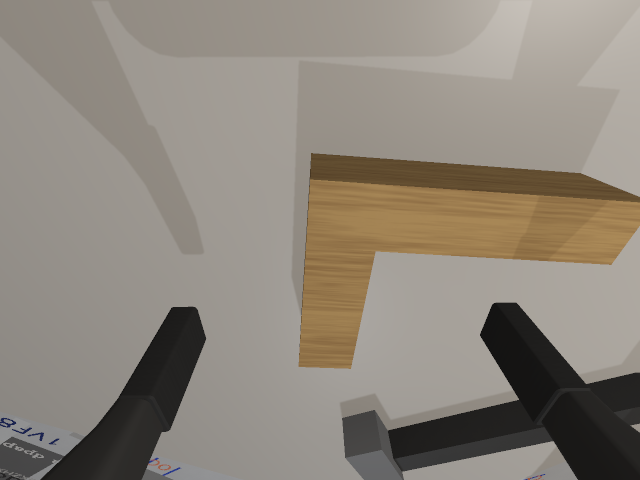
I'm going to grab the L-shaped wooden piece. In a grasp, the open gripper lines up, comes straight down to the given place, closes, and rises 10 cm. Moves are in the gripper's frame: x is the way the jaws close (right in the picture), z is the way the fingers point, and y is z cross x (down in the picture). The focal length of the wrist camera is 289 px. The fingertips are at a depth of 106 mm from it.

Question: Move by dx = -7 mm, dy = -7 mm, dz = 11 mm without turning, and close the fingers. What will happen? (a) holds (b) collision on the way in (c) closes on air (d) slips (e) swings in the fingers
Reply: a

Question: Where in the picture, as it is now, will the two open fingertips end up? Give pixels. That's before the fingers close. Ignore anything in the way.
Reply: (189, 289) and (457, 285)

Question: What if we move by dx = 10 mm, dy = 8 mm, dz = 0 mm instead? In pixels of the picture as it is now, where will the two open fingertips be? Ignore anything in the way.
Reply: (233, 338) and (505, 334)

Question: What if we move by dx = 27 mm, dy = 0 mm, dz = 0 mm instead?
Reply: (277, 322) and (558, 318)

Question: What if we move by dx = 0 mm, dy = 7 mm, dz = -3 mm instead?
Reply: (204, 344) and (483, 339)
